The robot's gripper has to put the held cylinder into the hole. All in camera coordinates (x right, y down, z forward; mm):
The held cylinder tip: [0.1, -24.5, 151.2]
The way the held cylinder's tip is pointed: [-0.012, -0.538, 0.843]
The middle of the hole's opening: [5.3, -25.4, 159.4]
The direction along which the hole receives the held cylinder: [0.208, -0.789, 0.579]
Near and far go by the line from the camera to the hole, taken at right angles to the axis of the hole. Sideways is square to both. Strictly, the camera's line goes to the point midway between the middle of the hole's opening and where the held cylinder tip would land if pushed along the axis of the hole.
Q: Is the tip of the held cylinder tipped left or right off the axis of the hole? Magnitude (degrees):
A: Left, 8°

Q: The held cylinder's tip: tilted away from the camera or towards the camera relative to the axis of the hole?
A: Away

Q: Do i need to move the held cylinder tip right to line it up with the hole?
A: Yes

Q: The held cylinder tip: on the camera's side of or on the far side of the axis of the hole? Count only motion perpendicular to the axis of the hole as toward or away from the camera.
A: Camera's side
